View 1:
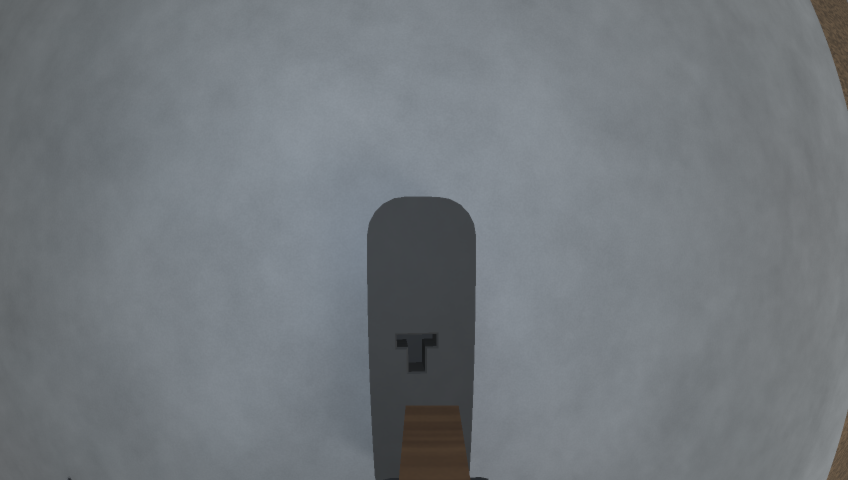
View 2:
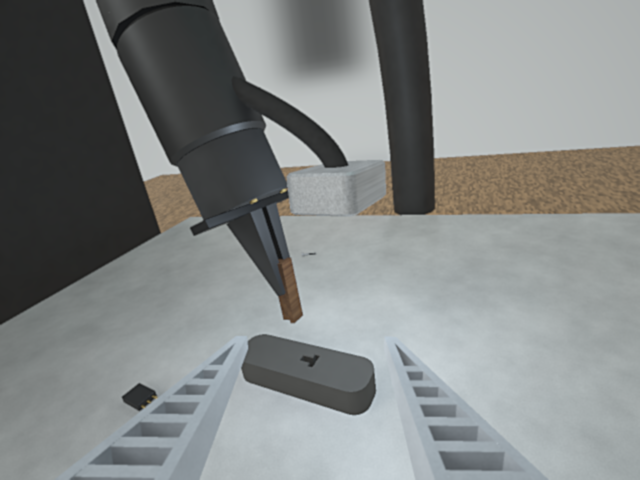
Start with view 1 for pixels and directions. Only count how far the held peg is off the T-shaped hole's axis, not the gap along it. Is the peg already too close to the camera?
No
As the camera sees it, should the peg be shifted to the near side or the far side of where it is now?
the near side
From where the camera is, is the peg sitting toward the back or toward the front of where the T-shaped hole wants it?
back
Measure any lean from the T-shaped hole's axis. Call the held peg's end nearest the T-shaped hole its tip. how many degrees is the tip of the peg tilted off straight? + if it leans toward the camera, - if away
+4°
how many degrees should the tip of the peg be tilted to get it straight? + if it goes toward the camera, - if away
-4°
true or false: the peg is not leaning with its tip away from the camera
true
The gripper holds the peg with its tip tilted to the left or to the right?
The tip is tilted to the right.
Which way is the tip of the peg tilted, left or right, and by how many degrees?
Right, 8 degrees
